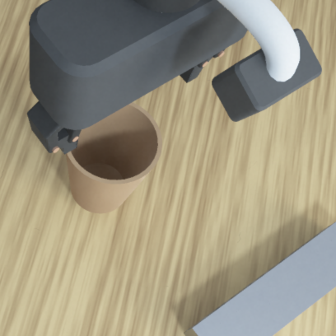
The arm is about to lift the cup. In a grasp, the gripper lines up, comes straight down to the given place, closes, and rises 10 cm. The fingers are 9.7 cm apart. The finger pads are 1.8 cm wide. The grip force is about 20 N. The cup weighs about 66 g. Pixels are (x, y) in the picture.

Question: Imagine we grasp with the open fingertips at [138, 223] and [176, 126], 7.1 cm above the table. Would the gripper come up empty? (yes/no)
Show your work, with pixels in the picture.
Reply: Way in: clear.
The fingers overlap it by 1.8 cm from their tips.
They meet a corner or a slope.
That's too steep for friction to hold.
Answer: yes
